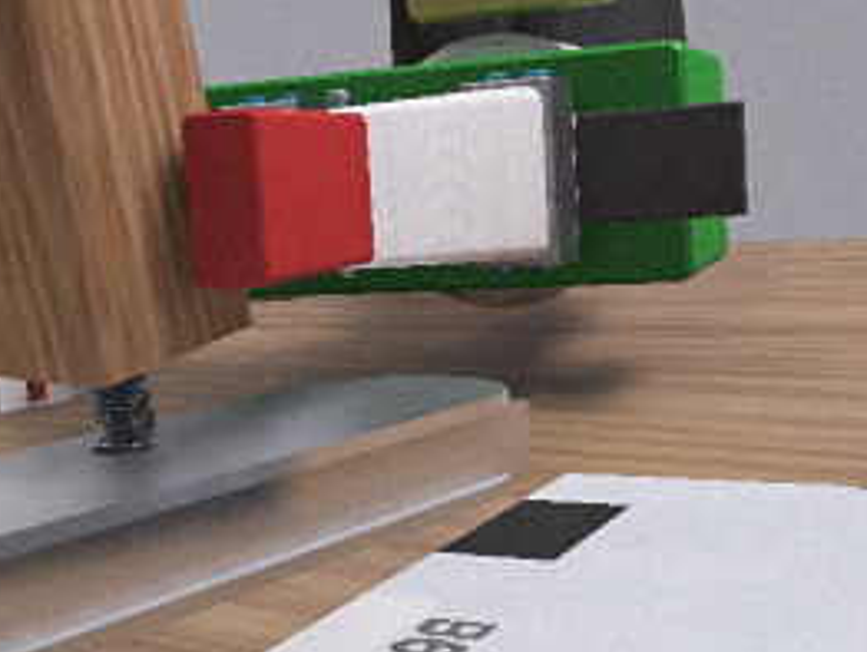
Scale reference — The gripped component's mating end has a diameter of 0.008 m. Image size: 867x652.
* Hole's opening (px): [122, 448]
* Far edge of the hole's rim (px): [122, 442]
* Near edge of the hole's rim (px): [123, 454]
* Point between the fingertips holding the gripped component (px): [75, 210]
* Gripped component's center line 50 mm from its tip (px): [52, 55]
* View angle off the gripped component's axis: 72.4°
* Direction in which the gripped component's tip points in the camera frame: [0.15, 0.95, 0.28]
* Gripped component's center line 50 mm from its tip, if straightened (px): [95, 52]
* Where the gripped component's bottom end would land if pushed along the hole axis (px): [130, 445]

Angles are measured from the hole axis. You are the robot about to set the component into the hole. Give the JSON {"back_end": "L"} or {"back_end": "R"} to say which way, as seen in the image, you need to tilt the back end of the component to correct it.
{"back_end": "R"}

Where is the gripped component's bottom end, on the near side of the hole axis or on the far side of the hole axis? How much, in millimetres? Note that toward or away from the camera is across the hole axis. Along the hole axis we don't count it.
Unclear from this view: somewhere between 1.0 mm to the near side and 10.0 mm to the far side. A closer look or another angle would help.

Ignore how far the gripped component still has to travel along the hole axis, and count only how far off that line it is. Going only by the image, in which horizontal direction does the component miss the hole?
Rightward

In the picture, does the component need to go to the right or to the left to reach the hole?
It needs to go to the left.

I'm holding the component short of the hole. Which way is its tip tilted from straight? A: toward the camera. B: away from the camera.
B
